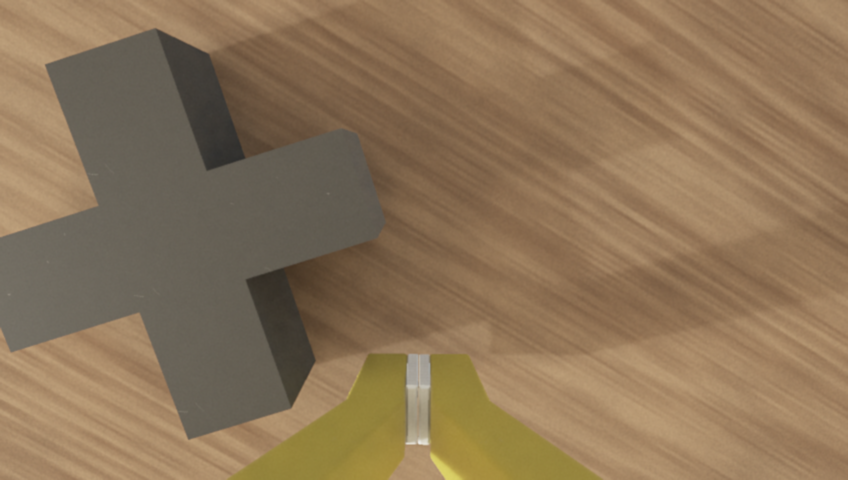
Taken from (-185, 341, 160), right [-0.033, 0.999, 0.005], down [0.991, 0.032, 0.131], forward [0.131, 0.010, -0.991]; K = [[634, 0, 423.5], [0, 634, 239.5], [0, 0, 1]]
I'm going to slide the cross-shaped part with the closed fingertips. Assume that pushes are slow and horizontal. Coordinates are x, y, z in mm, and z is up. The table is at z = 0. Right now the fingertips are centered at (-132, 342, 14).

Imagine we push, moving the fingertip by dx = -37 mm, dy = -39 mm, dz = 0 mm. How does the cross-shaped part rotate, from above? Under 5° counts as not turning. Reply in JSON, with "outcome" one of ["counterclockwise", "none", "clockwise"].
{"outcome": "counterclockwise"}

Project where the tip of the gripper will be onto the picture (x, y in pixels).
(256, 218)

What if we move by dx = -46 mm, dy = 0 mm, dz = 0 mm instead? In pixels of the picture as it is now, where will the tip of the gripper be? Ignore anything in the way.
(424, 186)

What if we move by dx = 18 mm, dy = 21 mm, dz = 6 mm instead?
(505, 465)
